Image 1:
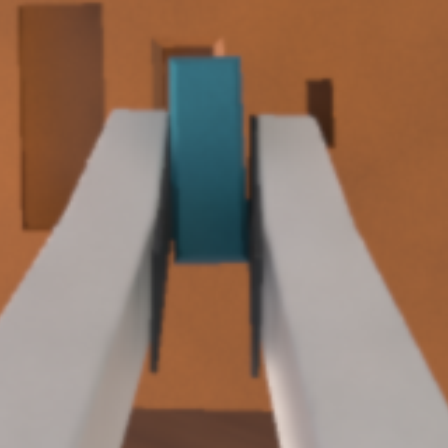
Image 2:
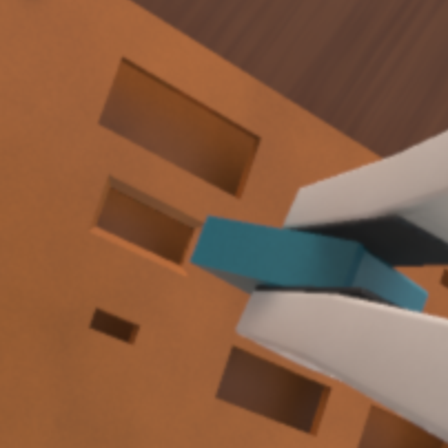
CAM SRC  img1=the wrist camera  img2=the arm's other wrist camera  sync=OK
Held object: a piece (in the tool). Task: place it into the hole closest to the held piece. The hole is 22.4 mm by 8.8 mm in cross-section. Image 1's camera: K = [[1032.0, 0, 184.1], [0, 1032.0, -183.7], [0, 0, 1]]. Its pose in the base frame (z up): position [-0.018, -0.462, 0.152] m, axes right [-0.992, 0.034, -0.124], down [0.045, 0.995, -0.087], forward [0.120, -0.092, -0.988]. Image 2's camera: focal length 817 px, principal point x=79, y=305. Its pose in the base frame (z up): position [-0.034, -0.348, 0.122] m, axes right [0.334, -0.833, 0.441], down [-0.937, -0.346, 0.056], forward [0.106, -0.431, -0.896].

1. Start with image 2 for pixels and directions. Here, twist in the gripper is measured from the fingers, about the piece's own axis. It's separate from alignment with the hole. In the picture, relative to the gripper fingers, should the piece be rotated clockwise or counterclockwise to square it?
It should be rotated clockwise.
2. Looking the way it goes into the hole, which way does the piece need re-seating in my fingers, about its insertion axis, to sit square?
Clockwise
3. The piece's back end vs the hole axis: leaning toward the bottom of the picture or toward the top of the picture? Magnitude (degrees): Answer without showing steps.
down, 10.2°
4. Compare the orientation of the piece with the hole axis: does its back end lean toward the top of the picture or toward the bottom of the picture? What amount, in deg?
down, 10.2°
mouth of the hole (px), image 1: x=189, y=114
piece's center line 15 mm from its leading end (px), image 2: x=306, y=276
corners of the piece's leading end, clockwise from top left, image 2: x=205, y=220, x=272, y=261, x=259, y=295, x=190, y=258
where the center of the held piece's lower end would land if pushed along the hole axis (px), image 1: x=232, y=117
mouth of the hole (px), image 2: x=149, y=227
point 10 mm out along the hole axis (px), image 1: x=182, y=127
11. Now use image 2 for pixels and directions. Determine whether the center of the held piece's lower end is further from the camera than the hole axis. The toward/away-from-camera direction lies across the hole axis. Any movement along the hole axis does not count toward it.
no
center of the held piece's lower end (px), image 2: x=233, y=260
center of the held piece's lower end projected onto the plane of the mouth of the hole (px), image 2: x=136, y=259
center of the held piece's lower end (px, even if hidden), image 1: x=213, y=165
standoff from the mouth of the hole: 33 mm
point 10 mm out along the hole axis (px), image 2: x=176, y=226
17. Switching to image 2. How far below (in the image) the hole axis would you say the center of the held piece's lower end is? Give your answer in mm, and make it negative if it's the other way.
+7
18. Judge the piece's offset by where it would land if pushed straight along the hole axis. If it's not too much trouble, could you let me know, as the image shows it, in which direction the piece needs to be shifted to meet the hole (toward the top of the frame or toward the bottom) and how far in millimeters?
Toward the top of the frame, 7 mm
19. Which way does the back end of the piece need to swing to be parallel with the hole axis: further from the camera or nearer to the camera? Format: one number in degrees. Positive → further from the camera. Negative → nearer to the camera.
-12.2
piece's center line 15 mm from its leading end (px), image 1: x=211, y=161
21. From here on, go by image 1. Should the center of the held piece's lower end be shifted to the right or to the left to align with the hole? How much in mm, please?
left, 7 mm
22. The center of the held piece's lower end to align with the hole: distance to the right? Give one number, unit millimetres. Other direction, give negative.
-7
